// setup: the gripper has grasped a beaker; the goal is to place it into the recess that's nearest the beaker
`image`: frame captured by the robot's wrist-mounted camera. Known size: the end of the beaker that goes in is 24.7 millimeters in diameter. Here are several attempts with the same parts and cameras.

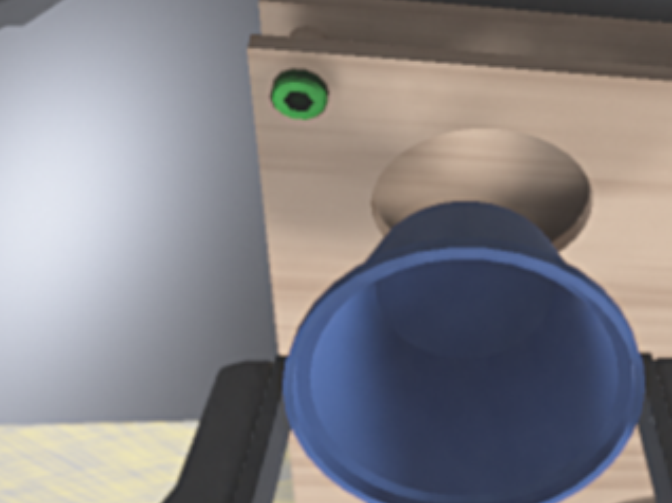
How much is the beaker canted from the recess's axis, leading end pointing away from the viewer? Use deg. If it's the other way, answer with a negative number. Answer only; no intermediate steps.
19
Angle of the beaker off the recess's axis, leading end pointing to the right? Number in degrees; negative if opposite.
0
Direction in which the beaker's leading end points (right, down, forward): [-0.03, -0.49, 0.87]
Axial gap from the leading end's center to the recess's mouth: 10.1 mm

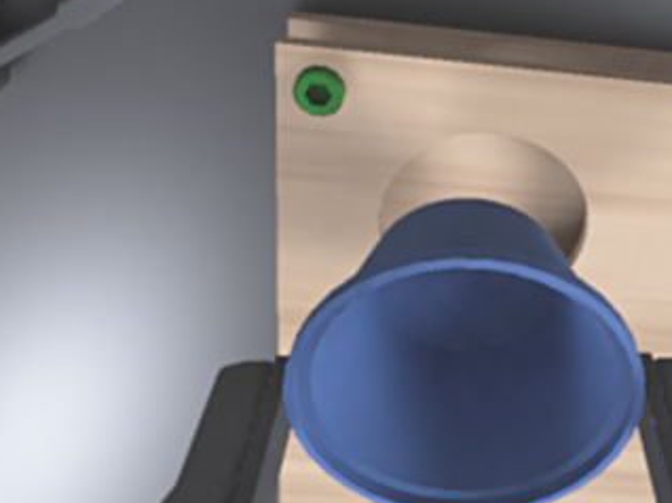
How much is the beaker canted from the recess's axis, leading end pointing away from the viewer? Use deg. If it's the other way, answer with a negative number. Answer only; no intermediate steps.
0
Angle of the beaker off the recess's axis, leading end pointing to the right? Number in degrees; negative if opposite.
0
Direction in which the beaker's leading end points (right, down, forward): [-0.02, -0.54, 0.84]
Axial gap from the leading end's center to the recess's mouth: 12.8 mm

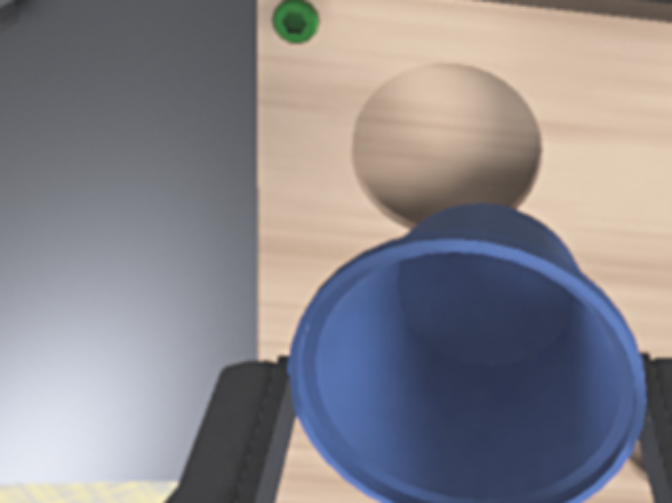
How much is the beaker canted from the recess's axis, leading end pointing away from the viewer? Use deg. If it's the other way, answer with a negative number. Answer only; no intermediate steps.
2
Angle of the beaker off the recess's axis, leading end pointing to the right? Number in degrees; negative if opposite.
7
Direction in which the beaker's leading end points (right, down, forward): [0.10, -0.44, 0.89]
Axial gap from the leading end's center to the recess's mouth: 27.9 mm

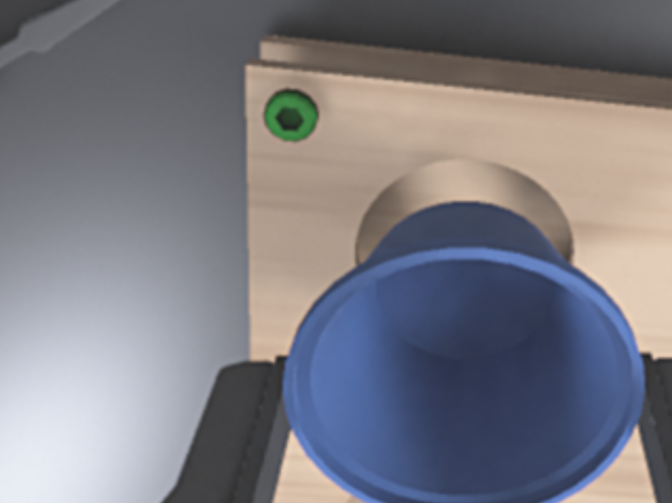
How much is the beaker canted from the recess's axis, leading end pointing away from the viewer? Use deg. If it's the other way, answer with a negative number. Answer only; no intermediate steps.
0
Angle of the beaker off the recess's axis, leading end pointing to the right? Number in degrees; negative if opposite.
0
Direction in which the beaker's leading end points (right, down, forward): [-0.03, -0.49, 0.87]
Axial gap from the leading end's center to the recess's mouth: 6.2 mm

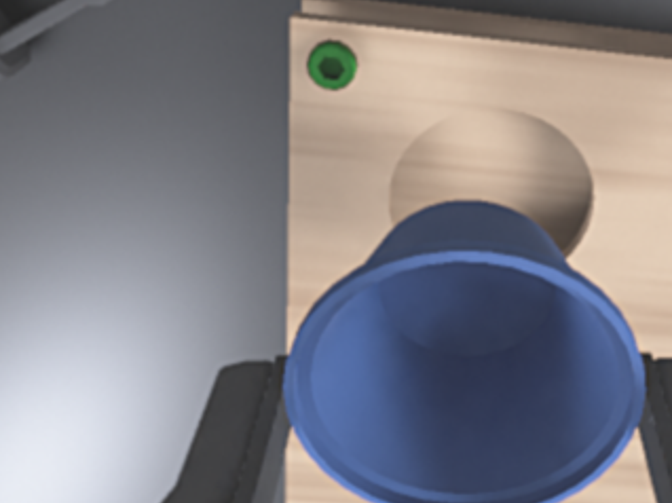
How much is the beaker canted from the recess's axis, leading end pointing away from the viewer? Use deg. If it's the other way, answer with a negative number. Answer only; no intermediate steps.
-1
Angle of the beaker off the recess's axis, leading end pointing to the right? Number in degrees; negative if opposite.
1
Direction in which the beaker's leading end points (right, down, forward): [-0.02, -0.50, 0.86]
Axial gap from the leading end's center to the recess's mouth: 16.1 mm
